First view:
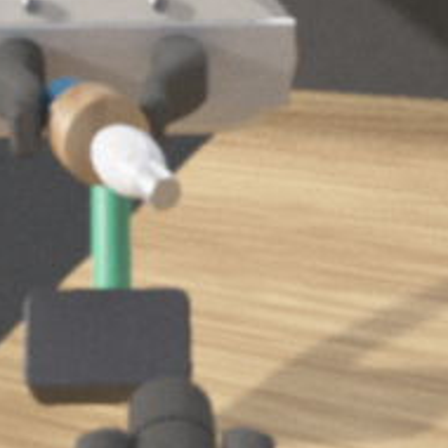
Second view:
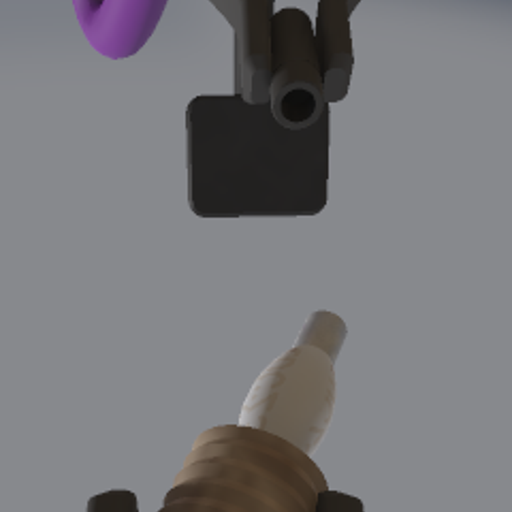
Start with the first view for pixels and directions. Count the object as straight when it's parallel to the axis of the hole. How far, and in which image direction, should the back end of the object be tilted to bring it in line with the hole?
22° to the right

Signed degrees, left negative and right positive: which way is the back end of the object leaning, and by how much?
-22°

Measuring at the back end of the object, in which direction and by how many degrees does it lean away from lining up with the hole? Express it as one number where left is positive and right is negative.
+22°

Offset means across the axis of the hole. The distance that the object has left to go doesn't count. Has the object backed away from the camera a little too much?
No

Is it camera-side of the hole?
Yes.

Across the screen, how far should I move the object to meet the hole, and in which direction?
1.2 mm to the left

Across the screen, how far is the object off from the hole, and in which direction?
1.2 mm to the right

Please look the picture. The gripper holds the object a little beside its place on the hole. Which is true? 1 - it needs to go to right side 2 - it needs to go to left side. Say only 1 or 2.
2
